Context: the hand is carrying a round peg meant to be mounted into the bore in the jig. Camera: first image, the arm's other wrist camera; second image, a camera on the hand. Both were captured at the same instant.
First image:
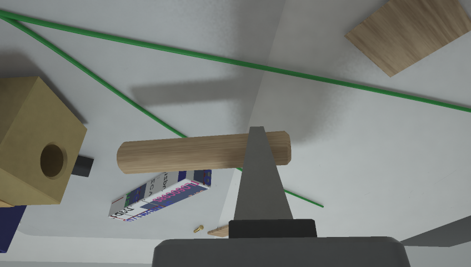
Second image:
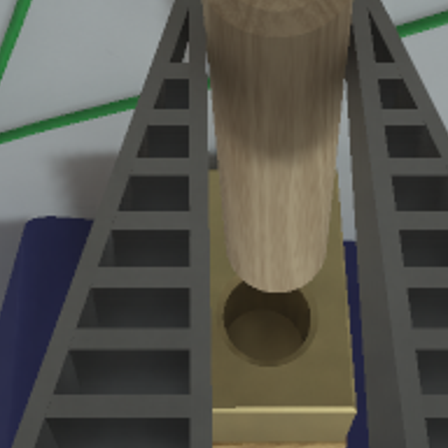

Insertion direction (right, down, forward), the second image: [0.02, 0.56, 0.83]
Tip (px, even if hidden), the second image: (276, 247)
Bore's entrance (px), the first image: (54, 160)
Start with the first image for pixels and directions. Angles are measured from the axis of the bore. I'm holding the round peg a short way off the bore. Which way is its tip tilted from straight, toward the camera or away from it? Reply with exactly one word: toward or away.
away
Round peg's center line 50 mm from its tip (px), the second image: (276, 112)
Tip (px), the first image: (123, 158)
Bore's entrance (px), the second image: (267, 314)
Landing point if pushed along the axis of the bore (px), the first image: (54, 160)
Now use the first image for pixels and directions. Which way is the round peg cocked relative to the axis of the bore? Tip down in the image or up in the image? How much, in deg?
Down, 1.4 degrees
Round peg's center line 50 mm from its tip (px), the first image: (217, 152)
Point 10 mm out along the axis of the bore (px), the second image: (269, 298)
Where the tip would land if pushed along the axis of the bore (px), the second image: (267, 315)
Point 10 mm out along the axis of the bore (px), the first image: (73, 159)
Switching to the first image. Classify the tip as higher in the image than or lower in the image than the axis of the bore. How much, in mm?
Lower, 0.1 mm
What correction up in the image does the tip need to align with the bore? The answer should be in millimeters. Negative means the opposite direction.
0.1
